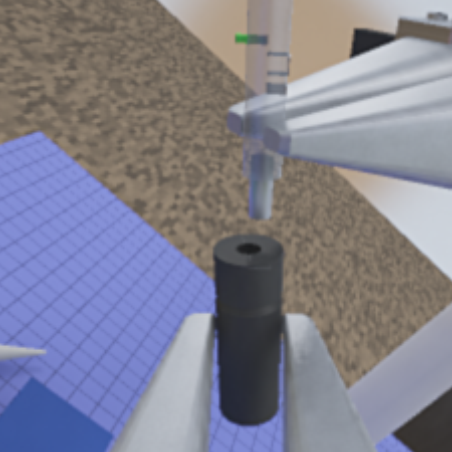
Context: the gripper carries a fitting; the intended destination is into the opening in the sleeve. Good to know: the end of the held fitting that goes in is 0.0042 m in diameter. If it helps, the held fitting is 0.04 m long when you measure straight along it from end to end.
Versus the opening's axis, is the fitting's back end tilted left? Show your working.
Tip at [259, 215]
30 mm back along its center line: [268, 41]
If it were straight, that would be at [260, 40]
The difference has a component of 7.5 px right
At about 6.32 px/mm, that's 7.5 / 6.32 = 1.2 mm
Its back end leans asin(1.2 / 30) = 2° that way, so its tip points left
So: No

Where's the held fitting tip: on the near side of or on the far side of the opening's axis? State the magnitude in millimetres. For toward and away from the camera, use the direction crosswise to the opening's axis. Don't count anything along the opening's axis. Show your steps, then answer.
Tip at [259, 215], opening at [248, 248]
Gap along the axis ≈ 5.3 mm
Pushed straight in, it lands at [259, 241]
Its miss has a component of 7.2 px to the far side
Scale that way ≈ 2.38 px/mm
Offset = 7.2 / 2.38 = 3.0 mm
So: 3.0 mm to the far side

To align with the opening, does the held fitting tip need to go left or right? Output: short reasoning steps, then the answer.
Tip at [259, 215], opening at [248, 248]
Gap along the axis ≈ 5.3 mm
Pushed straight in, it lands at [259, 241]
Its miss has a component of 11.2 px right
Scale that way ≈ 5.37 px/mm
Offset = 11.2 / 5.37 = 2.1 mm
So: Left

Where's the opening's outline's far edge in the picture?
[248, 243]

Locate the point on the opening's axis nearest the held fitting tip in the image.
[248, 222]
